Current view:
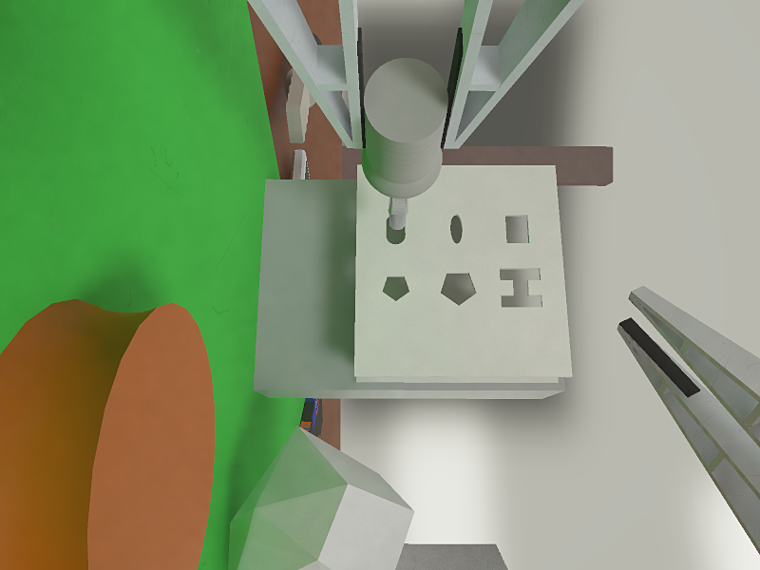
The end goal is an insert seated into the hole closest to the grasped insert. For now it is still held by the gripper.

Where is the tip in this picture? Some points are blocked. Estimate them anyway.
(397, 215)
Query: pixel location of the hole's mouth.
(395, 228)
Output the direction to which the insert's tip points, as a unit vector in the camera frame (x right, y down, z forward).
[0.00, 0.27, 0.96]
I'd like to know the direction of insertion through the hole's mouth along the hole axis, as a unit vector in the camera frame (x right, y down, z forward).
[0.00, 0.27, 0.96]
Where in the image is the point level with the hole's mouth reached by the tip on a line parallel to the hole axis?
(396, 236)
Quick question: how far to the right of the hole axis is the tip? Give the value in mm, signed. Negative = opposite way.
+0.4
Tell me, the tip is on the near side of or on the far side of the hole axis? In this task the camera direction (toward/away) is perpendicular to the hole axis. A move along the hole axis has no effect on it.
near side
